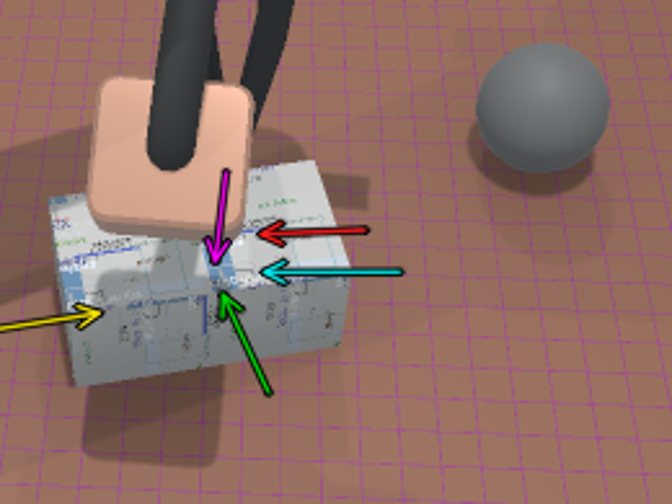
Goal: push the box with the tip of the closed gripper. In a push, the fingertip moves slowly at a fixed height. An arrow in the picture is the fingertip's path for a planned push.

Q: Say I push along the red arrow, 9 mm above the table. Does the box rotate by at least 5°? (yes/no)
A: yes
